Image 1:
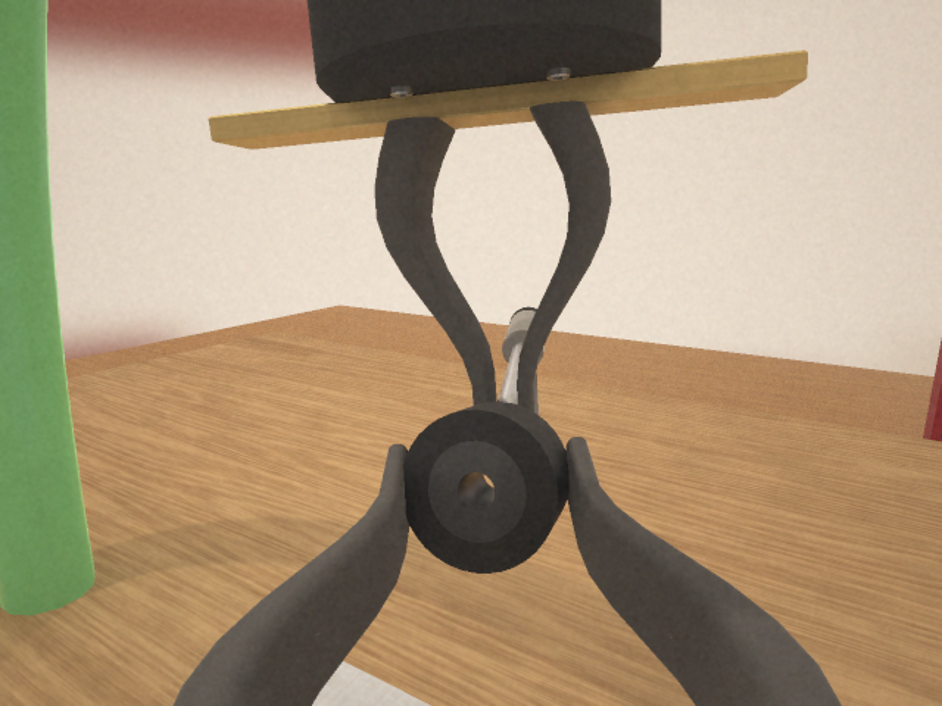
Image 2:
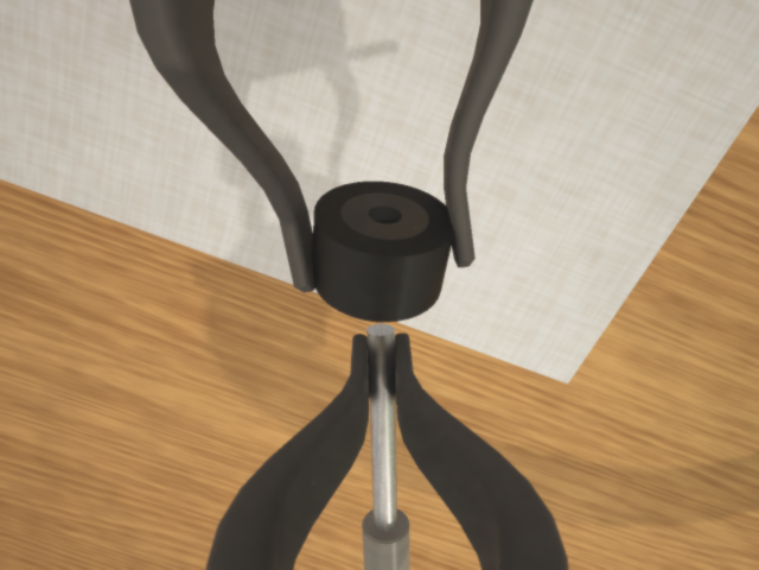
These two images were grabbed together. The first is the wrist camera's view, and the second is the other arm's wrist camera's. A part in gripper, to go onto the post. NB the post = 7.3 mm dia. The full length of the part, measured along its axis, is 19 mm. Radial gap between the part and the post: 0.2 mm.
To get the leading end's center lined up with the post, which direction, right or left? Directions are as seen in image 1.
Left
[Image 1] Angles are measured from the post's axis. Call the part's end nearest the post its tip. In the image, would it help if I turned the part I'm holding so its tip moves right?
No
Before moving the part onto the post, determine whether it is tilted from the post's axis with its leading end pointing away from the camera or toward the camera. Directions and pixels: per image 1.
Away
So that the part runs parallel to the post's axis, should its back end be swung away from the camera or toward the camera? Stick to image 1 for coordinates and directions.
Away
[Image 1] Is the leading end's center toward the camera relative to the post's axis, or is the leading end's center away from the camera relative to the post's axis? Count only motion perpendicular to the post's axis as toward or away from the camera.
Away
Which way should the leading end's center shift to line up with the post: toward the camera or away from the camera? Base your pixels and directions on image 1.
Toward
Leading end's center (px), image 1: [499, 472]
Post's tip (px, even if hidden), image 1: [502, 437]
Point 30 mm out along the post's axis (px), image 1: [486, 506]
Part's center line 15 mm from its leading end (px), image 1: [481, 487]
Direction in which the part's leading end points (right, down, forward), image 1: [0.29, -0.01, 0.96]
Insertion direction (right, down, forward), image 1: [0.16, -0.34, 0.93]
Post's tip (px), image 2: [380, 329]
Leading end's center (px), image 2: [377, 280]
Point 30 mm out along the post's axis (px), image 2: [377, 214]
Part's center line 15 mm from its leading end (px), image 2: [383, 230]
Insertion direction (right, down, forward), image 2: [0.02, 0.94, 0.34]
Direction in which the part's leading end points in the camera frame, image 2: [-0.10, 0.77, 0.63]
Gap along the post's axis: 12.7 mm
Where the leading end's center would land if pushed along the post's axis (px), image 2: [378, 325]
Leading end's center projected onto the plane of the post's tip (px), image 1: [505, 446]
